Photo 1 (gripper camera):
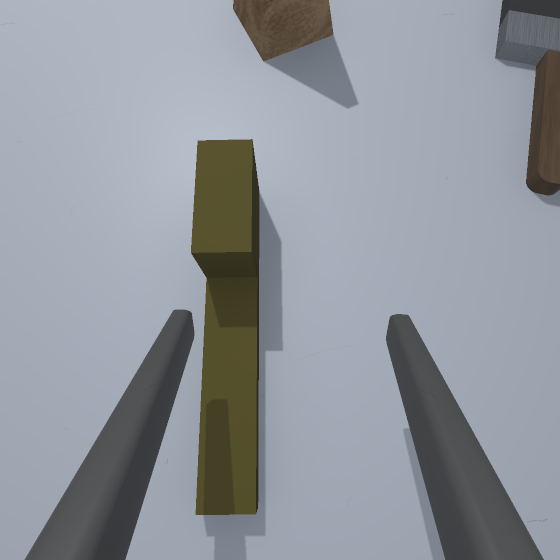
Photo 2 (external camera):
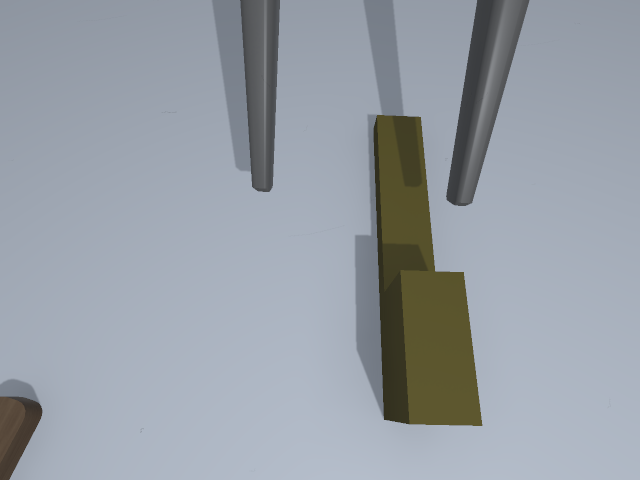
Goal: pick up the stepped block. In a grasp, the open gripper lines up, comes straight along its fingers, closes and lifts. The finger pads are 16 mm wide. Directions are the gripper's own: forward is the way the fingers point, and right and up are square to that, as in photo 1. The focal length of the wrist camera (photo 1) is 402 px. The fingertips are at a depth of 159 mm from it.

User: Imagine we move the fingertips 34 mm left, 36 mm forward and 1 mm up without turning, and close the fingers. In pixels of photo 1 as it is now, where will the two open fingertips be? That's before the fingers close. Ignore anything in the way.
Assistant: (139, 271) and (301, 274)

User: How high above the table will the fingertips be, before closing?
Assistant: 27 mm

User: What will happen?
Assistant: It's held firmly, and lifts cleanly.

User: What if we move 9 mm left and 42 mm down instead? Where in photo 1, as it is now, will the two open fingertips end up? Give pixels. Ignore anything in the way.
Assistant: (183, 396) and (353, 400)
